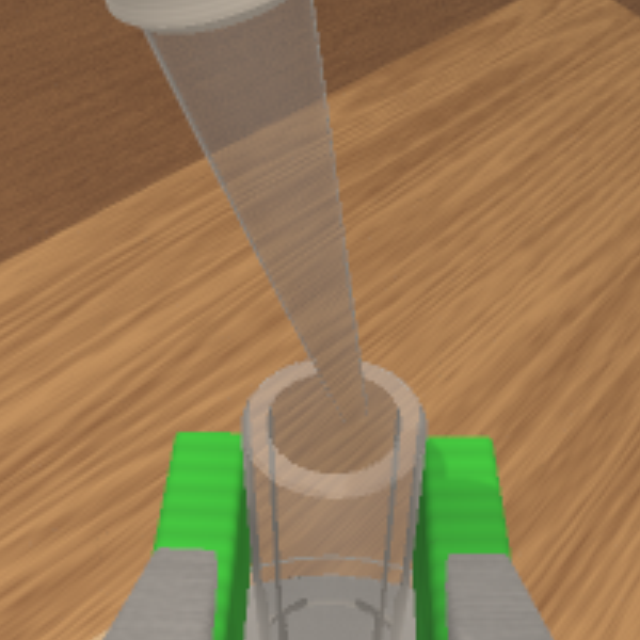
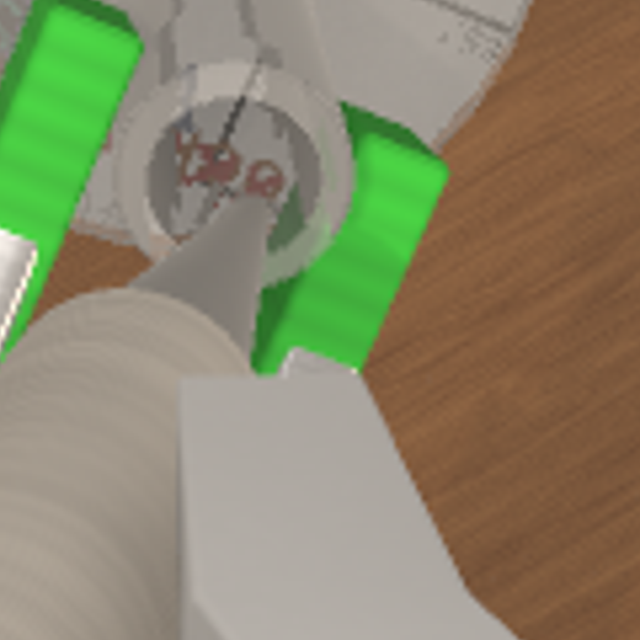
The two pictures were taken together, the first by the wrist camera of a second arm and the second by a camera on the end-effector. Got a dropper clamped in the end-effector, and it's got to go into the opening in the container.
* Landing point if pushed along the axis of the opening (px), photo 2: (252, 201)
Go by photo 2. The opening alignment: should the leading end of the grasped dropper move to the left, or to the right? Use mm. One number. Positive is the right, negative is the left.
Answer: -1.0
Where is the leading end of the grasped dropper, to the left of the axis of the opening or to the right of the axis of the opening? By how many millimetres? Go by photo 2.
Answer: 1.0 mm right
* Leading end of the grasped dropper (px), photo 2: (254, 210)
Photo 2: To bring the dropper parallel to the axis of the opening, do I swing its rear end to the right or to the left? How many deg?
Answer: 11 deg right
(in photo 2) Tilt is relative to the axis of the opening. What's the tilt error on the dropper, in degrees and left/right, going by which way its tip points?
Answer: 11° right
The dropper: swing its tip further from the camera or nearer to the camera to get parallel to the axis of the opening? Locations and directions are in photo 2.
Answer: Nearer
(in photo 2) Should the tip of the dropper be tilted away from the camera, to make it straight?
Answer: No
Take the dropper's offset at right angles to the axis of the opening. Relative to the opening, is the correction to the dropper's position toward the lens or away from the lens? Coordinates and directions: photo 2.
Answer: Toward the lens
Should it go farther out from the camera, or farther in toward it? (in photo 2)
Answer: Farther in toward the camera, 1.5 mm.
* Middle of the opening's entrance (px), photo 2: (234, 180)
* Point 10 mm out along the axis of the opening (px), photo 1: (335, 333)
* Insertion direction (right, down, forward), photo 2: [-0.02, -0.38, 0.92]
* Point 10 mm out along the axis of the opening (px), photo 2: (242, 237)
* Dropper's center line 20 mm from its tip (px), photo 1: (295, 225)
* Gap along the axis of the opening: 1.6 mm
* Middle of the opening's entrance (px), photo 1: (334, 421)
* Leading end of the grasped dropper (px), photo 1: (355, 416)
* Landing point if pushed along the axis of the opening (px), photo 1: (354, 428)
